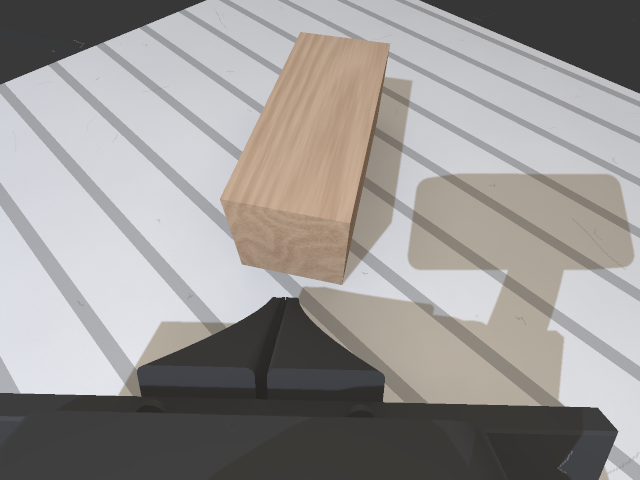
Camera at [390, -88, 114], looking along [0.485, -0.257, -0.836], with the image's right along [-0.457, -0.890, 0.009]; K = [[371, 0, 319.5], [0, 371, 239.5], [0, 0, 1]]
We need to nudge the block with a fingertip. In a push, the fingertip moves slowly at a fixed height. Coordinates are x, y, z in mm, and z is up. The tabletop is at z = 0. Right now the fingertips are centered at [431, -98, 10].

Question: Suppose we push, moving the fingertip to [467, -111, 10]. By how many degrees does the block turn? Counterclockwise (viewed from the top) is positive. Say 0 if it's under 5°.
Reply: -9

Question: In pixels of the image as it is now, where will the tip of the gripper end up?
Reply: [275, 215]

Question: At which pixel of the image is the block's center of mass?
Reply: [319, 148]

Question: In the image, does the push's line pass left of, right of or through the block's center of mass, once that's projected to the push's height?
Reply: Left of it

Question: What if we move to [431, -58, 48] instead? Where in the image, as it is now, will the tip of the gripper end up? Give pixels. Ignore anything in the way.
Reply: [65, 335]

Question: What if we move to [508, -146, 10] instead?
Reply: [311, 117]

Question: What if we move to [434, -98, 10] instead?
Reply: [281, 309]
